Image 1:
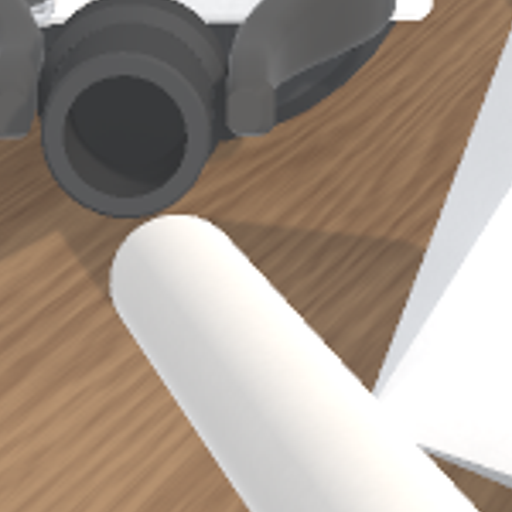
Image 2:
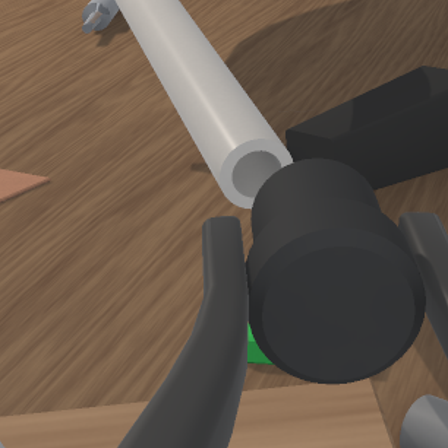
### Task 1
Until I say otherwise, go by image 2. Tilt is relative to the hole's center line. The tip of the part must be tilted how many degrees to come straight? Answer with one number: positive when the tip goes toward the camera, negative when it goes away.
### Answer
+5°

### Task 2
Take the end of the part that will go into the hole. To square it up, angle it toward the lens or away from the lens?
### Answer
Toward the lens

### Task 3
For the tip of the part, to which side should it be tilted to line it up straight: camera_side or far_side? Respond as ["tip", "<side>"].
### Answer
["tip", "camera_side"]

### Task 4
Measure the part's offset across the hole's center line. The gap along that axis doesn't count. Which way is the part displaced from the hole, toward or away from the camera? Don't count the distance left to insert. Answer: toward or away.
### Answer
away

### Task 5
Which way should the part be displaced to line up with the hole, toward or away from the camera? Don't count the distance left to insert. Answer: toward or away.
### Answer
toward

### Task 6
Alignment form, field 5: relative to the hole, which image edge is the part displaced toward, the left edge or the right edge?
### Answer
Left edge

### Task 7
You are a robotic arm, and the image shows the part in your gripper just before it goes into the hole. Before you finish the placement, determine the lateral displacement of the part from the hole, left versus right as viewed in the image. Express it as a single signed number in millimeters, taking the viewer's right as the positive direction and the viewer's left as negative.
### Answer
-6.3 mm

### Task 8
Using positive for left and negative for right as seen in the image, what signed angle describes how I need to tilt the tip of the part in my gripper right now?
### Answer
11°

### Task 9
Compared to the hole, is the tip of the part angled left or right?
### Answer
Right.
